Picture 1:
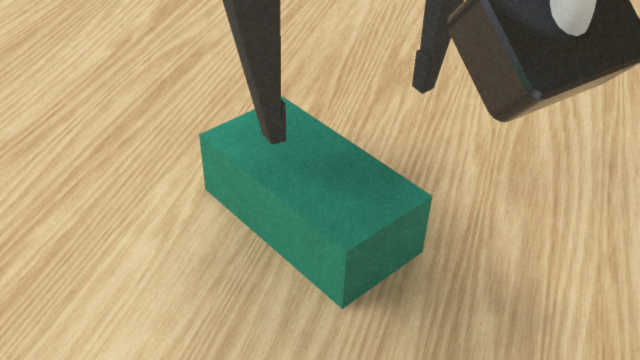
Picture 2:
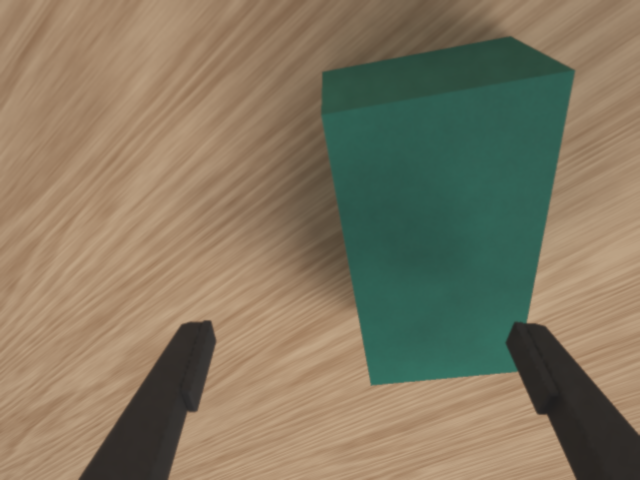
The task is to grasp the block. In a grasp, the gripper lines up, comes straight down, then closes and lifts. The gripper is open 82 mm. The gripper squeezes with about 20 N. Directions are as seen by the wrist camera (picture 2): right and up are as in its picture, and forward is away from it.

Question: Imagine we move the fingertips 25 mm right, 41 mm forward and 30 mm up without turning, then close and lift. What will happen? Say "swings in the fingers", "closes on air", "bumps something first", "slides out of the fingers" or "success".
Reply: success

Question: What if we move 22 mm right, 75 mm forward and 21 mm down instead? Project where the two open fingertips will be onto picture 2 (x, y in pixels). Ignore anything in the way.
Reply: [303, 339] and [479, 340]

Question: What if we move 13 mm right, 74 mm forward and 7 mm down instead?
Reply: [283, 309] and [460, 310]
